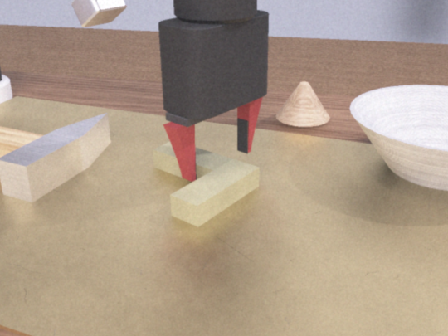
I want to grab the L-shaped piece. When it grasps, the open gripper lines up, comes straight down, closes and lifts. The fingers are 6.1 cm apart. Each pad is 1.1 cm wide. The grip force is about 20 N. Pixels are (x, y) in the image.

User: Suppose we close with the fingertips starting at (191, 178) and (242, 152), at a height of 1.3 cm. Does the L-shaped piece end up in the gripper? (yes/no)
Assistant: yes
